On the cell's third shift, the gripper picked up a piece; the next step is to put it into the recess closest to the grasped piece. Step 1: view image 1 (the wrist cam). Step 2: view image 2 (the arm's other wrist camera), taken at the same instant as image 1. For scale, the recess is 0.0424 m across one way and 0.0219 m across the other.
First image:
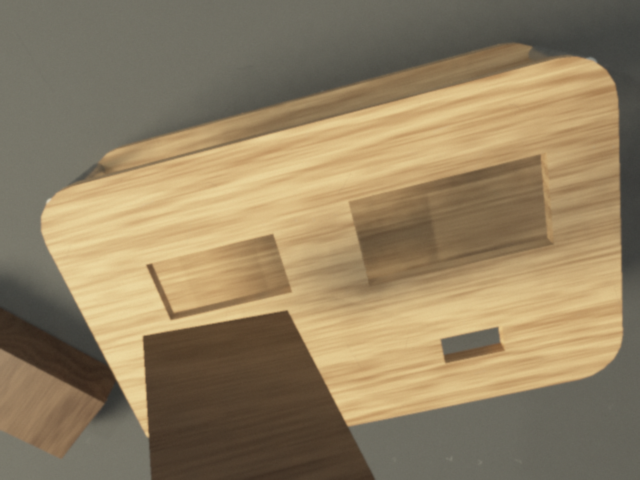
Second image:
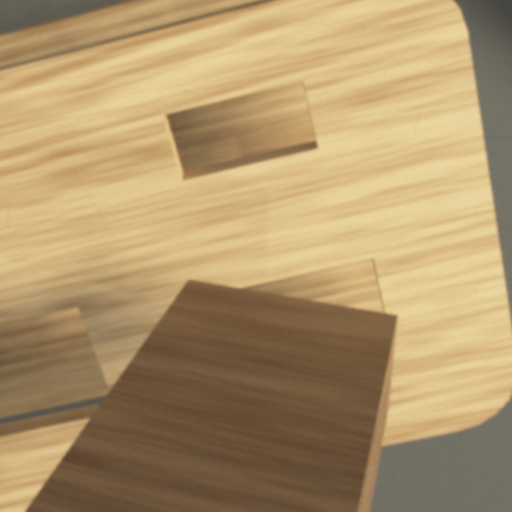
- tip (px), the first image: (220, 351)
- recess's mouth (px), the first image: (219, 278)
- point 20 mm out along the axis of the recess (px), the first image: (209, 312)
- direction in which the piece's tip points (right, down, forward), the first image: [-0.31, -0.41, 0.86]
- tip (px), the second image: (287, 341)
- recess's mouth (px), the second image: (290, 319)
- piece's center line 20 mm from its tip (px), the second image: (260, 405)
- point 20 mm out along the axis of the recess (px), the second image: (298, 374)
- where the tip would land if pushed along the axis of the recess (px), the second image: (279, 278)
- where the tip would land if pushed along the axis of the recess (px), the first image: (231, 307)
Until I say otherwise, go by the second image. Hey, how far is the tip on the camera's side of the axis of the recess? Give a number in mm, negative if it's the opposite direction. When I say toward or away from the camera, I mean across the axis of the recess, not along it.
+11.1
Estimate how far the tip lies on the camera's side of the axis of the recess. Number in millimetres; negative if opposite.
+11.1
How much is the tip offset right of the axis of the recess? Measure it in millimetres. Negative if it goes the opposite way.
-1.3
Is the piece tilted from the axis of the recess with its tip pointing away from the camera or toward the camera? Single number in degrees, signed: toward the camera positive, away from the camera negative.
-3
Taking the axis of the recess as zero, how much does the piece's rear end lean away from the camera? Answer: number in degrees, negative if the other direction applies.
-3
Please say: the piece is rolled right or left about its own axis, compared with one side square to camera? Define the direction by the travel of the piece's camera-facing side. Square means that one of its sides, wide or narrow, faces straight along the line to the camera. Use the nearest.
left
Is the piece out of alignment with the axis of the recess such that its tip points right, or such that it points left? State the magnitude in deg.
right, 17°
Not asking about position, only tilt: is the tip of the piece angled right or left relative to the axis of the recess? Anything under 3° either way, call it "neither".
right
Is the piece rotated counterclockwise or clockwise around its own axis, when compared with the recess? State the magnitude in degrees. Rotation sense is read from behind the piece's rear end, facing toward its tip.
clockwise, 15°
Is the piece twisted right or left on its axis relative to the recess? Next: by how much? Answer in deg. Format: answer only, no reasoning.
right, 15°
